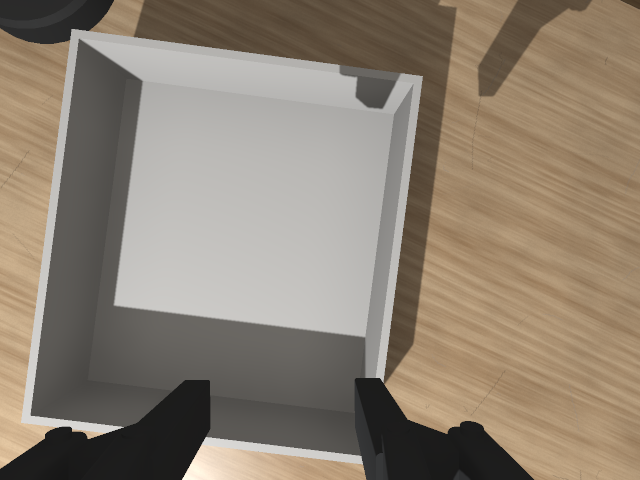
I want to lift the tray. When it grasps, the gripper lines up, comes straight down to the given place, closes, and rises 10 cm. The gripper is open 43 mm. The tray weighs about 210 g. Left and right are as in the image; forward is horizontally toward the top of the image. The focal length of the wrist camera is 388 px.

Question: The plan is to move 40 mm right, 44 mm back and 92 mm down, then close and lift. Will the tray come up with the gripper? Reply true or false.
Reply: true

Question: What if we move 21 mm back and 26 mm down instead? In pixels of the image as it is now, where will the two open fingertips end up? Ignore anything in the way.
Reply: (229, 432) and (347, 430)
